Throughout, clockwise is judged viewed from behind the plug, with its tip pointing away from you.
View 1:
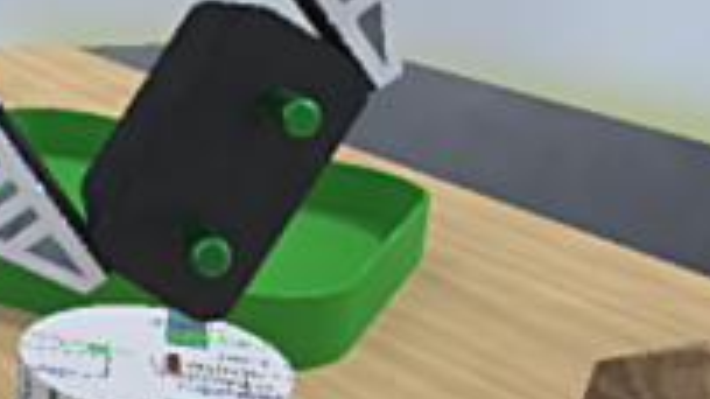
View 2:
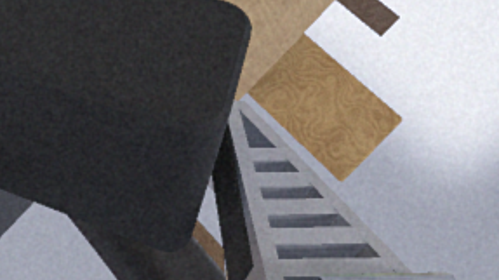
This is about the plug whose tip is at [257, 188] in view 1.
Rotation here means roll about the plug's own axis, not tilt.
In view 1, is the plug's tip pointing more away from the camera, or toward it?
Toward
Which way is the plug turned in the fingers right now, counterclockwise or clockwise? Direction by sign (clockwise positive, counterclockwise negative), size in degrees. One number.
22
